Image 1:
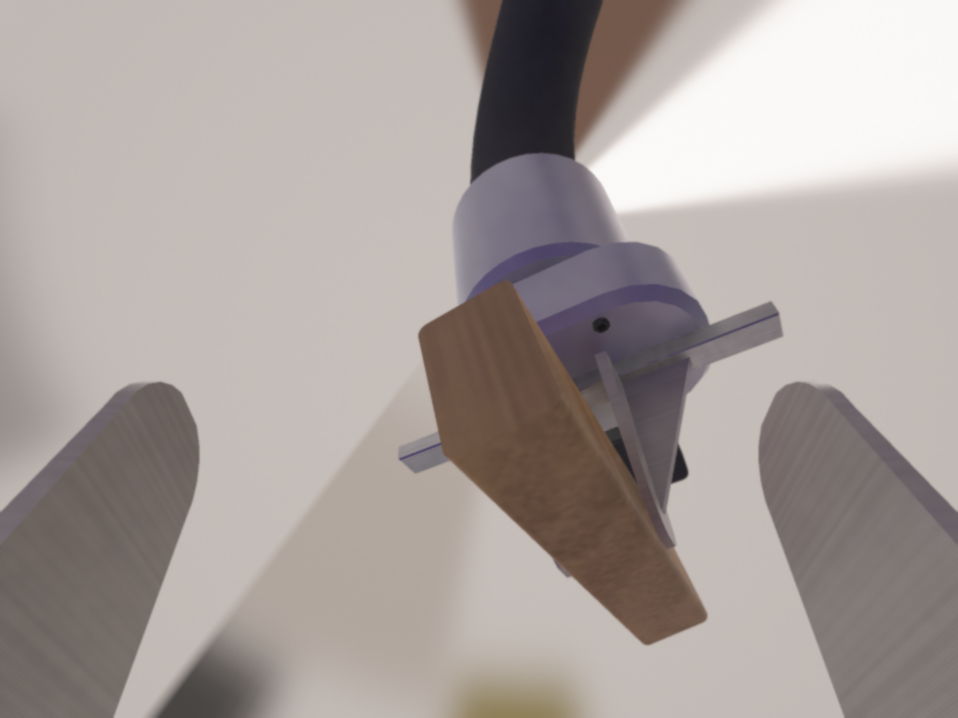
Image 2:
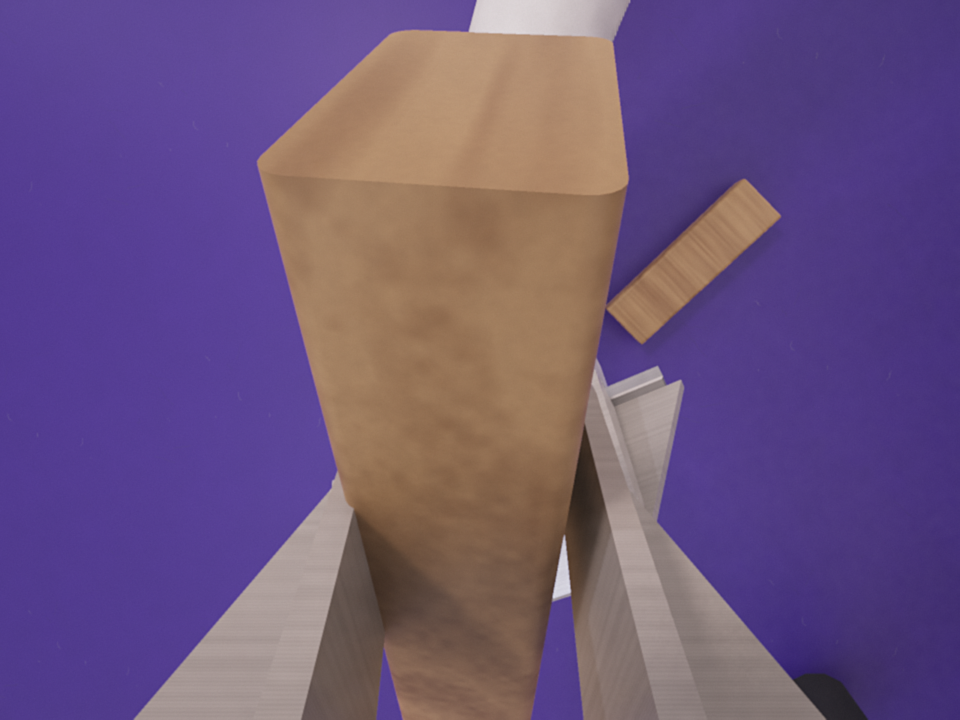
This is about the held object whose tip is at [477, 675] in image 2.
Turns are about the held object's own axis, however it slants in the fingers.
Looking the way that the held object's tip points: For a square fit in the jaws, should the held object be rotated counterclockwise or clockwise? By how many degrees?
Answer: Counterclockwise, 8 degrees
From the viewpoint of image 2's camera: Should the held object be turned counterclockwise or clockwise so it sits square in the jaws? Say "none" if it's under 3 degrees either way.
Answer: Counterclockwise
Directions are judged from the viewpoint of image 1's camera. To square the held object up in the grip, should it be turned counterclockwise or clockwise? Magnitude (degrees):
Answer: Clockwise, 8 degrees
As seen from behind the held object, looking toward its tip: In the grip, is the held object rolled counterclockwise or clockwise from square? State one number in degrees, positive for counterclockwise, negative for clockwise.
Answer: -8
